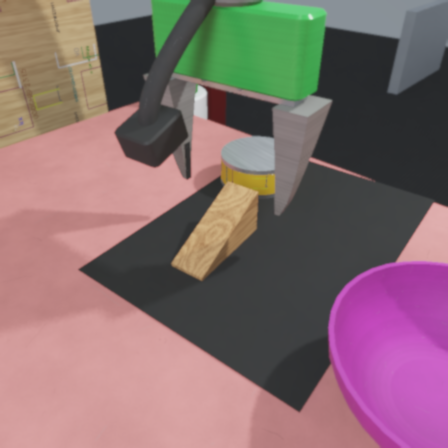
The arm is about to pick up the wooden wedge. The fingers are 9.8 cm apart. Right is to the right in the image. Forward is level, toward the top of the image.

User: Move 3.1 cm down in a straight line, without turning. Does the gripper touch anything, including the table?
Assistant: No
